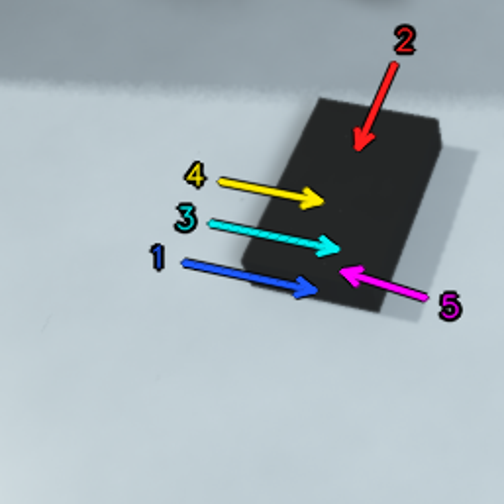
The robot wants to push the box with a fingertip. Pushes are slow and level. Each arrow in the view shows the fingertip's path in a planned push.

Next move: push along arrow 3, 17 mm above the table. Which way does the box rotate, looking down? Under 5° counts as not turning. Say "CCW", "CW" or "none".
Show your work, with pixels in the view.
The push goes from (211, 223) to (335, 249).
In the view, it goes mostly right.
The center of mass is at (347, 199). Projected to the push's height, it's at (345, 193).
The push's line passes below the center of mass.
Pushing right, below the center of mass, turns it counterclockwise.
Answer: CCW
